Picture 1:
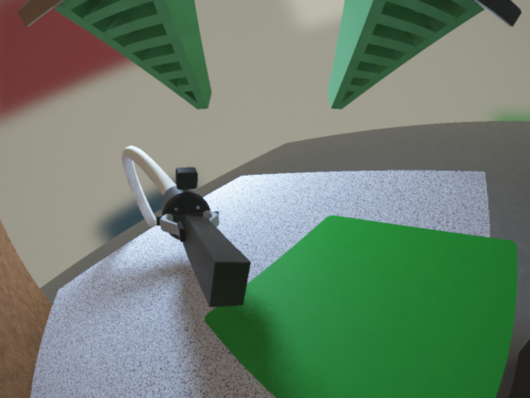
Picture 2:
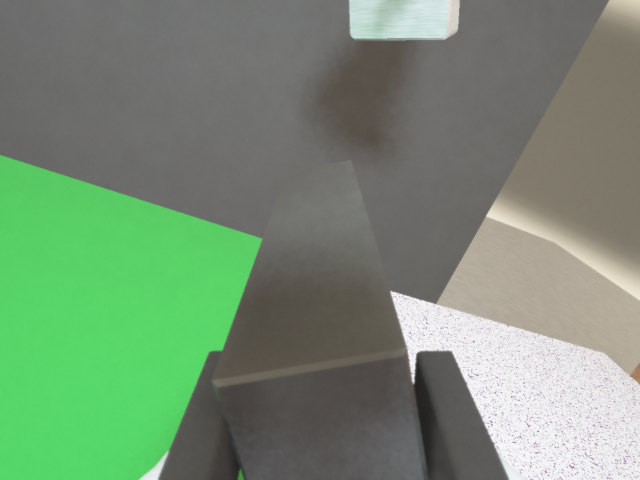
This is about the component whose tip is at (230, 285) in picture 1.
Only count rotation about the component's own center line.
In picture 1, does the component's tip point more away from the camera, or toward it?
Toward
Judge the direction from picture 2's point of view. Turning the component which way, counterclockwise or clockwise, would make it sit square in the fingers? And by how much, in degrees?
11° clockwise
